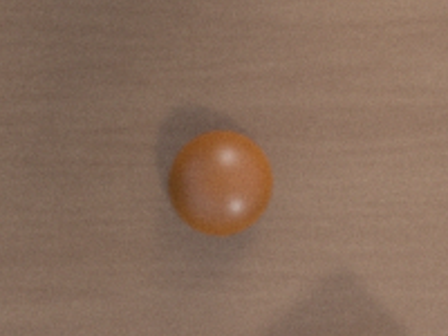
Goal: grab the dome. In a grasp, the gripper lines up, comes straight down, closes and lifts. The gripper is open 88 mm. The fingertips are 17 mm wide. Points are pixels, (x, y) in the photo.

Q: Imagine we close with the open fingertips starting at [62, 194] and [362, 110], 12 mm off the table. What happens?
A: It slips out of the fingers as they lift.
